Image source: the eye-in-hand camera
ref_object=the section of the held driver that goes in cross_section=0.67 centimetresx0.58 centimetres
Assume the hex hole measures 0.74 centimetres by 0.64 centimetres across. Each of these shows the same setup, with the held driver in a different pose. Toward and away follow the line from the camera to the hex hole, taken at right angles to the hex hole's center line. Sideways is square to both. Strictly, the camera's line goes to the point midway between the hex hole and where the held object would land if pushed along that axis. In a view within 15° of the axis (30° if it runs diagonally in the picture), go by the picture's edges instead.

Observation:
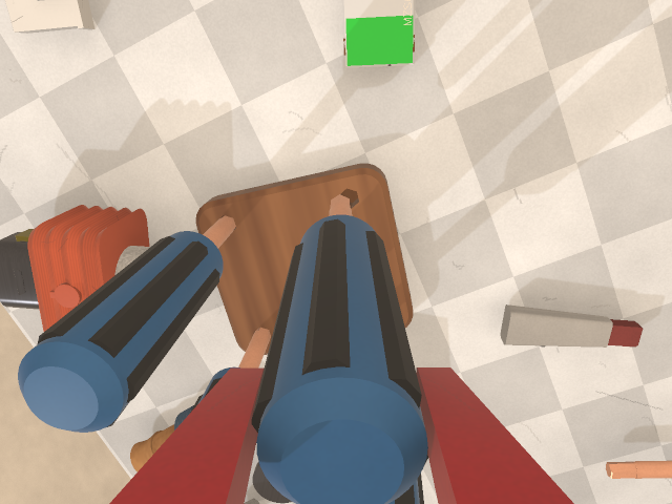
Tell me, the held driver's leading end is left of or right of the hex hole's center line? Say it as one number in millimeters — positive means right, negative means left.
-2
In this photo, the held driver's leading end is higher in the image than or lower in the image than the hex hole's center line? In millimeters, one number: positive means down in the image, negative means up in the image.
-3
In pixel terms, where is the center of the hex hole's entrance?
[349, 198]
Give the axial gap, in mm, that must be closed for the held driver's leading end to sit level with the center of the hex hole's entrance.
Can't tell exactly from nearly end-on: about 7 to 26 mm. A side view would help.

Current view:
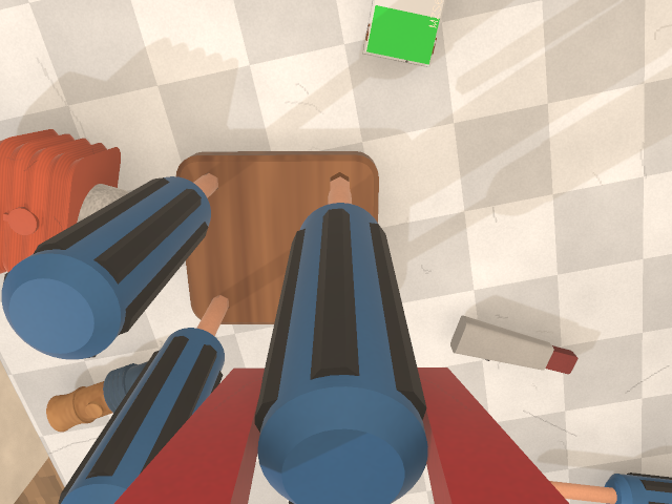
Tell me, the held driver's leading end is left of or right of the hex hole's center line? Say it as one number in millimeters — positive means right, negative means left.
0
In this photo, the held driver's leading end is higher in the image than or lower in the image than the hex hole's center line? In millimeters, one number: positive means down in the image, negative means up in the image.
-3
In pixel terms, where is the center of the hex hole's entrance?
[339, 182]
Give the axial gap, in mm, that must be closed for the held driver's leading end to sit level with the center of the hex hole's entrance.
Can't tell exactly from nearly end-on: about 9 to 28 mm. A side view would help.

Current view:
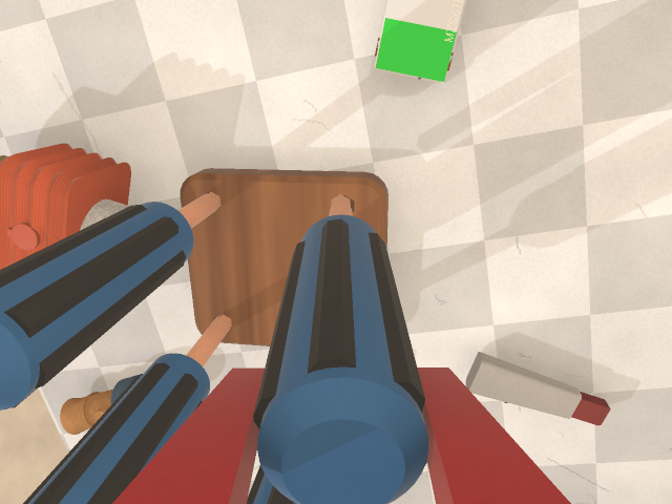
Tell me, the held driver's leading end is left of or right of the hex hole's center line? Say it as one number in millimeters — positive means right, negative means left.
-1
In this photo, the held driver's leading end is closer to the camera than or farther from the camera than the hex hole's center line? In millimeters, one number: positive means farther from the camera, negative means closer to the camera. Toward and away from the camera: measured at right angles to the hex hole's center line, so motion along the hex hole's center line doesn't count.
-2
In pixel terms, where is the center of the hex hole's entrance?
[344, 206]
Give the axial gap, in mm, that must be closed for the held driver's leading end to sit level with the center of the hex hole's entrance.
8 mm

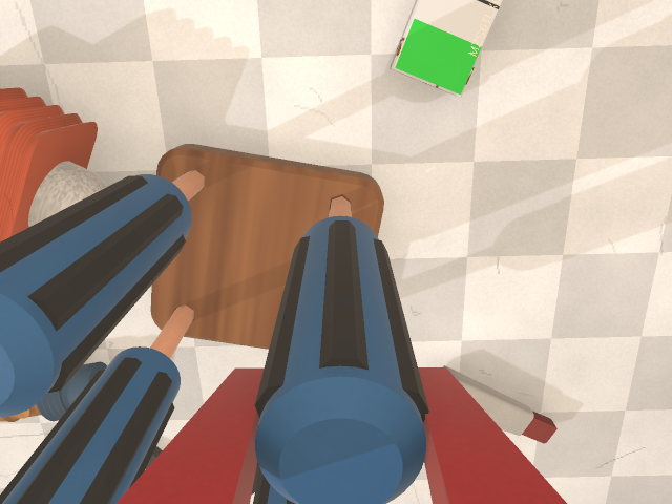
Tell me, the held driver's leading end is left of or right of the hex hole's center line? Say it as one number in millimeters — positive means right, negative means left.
0
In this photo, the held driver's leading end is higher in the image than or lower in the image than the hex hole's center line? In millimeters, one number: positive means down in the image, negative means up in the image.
0
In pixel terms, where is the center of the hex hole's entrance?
[340, 205]
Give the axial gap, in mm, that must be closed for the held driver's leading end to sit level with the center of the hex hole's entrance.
Can't tell exactly from nearly end-on: about 0 to 6 mm. A side view would help.

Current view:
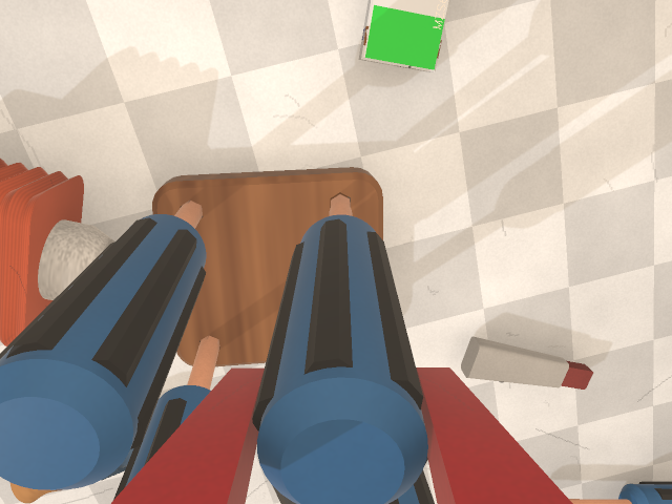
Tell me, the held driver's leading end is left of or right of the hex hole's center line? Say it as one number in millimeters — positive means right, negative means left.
0
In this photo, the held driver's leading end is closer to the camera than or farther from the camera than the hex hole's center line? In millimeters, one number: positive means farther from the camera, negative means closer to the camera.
0
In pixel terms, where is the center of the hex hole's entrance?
[340, 203]
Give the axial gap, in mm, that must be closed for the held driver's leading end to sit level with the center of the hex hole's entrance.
0 mm

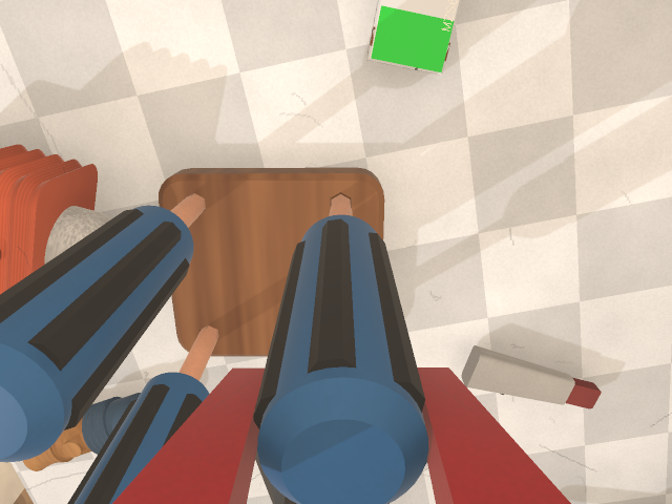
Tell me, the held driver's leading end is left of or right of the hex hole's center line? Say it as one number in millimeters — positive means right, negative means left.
0
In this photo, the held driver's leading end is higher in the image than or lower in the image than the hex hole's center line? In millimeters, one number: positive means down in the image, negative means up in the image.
0
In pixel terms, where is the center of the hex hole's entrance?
[340, 203]
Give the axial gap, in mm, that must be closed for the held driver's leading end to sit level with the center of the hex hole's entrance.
Can't tell exactly from nearly end-on: about 0 to 6 mm. A side view would help.

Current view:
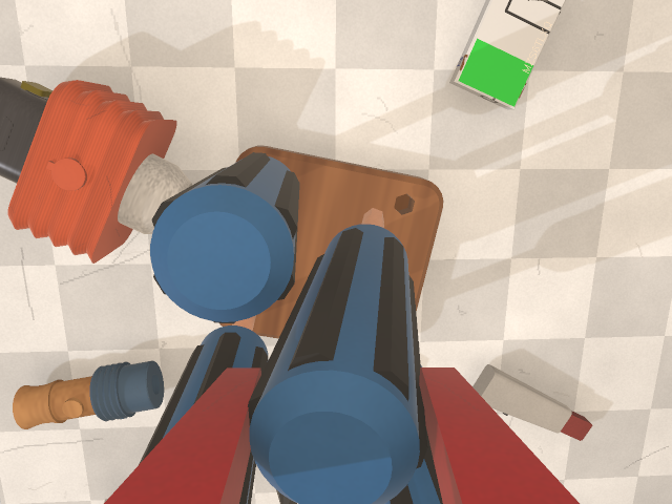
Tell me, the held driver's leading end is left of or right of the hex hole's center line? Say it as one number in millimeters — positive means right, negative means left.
-12
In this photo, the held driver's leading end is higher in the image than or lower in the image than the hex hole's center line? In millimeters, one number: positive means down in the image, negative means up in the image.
2
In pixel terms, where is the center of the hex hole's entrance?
[404, 204]
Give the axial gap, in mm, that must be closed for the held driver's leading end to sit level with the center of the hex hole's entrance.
Can't tell exactly from nearly end-on: about 0 to 18 mm. A side view would help.
